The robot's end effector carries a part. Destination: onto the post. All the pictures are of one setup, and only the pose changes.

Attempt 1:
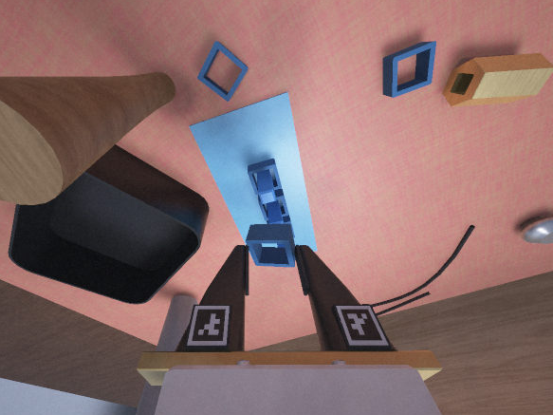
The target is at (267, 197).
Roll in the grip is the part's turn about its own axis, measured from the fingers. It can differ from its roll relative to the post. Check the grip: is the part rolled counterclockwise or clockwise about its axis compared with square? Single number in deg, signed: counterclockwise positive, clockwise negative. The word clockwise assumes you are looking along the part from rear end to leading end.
+16.0
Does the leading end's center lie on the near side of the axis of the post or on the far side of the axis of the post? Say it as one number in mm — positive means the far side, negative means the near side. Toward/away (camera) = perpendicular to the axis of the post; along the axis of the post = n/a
+4.5
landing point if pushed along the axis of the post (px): (268, 202)
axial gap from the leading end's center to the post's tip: 41.0 mm

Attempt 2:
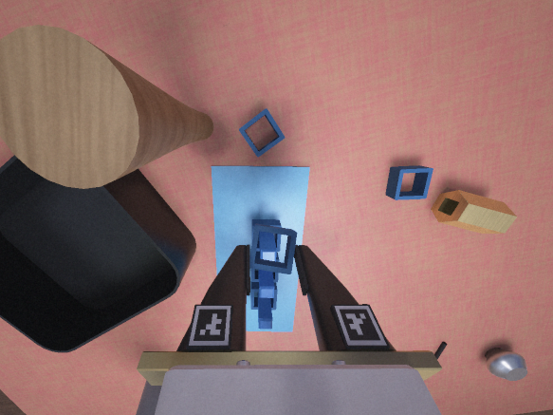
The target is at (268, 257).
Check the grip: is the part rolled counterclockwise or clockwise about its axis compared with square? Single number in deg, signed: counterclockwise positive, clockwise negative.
-8.5
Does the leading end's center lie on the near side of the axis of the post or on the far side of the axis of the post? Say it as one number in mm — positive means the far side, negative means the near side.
-19.4
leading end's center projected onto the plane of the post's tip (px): (269, 235)
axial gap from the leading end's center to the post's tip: 14.7 mm

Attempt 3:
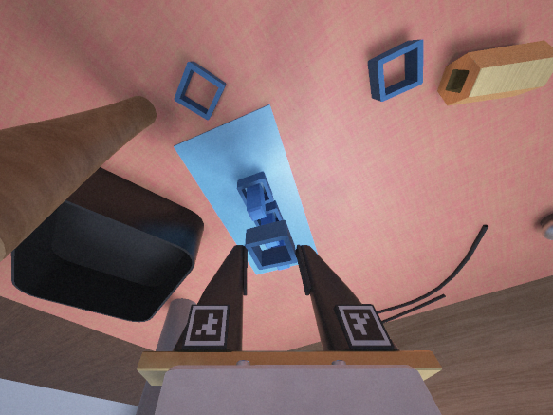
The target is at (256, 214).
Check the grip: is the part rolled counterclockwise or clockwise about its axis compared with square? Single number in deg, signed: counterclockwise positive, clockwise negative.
+21.4
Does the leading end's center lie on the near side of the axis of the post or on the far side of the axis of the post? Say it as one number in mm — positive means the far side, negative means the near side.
-2.0
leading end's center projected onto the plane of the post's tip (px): (267, 212)
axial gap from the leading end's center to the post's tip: 28.1 mm

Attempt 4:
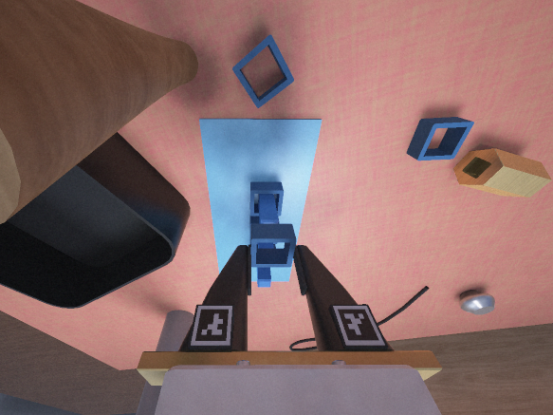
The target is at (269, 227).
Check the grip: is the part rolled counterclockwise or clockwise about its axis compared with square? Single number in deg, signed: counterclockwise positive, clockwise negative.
0.0
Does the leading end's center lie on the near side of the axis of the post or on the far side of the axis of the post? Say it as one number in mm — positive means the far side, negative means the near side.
0.0
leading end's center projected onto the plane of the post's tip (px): (269, 227)
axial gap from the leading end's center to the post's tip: 10.2 mm

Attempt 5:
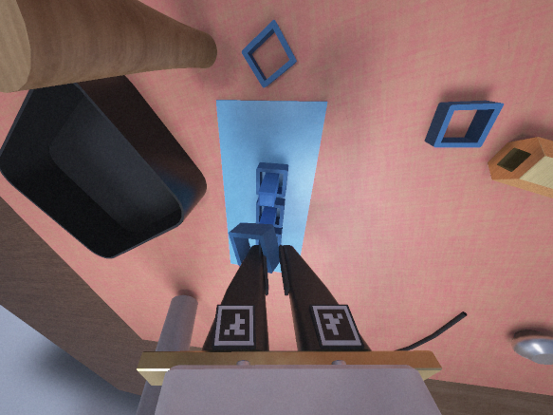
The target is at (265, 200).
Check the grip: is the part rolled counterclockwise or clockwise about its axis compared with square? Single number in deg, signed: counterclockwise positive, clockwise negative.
+17.2
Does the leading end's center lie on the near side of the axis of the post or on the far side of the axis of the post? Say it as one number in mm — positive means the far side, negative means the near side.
+12.7
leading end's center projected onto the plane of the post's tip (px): (267, 214)
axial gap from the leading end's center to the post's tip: 30.7 mm

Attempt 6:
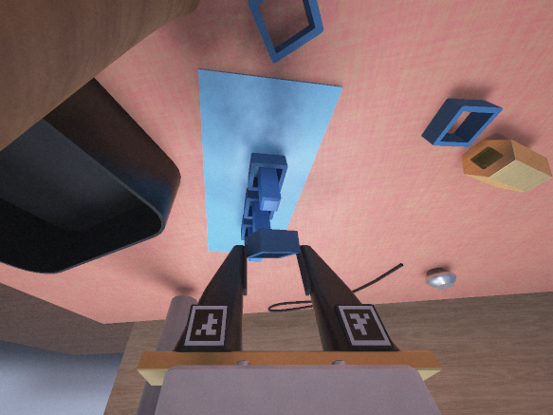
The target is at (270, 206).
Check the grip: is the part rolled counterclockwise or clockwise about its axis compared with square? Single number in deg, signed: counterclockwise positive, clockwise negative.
-21.5
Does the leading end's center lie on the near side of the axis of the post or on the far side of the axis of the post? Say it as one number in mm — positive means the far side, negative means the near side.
+12.4
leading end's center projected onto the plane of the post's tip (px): (267, 218)
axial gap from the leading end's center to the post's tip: 14.3 mm

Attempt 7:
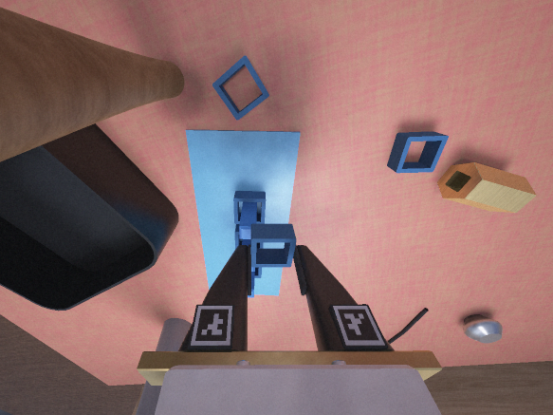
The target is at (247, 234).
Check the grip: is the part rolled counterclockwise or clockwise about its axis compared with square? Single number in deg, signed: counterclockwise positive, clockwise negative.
0.0
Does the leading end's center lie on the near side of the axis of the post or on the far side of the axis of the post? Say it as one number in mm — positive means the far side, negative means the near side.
-5.0
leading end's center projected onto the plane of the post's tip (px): (269, 229)
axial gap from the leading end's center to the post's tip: 9.5 mm

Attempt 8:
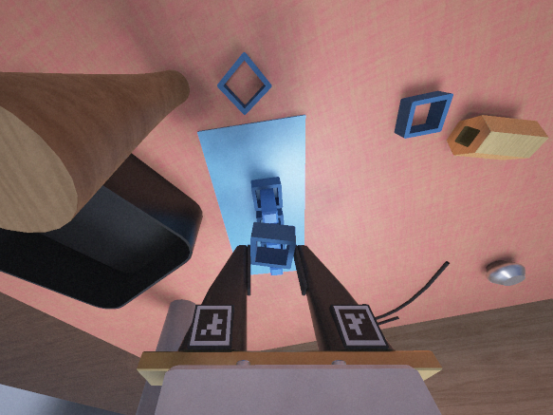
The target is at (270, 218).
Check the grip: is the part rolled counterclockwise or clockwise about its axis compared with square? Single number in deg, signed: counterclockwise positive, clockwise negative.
+0.1
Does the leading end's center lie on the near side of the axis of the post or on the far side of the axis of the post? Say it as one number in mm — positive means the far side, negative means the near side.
-5.9
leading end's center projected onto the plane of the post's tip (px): (269, 213)
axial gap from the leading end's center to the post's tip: 26.6 mm
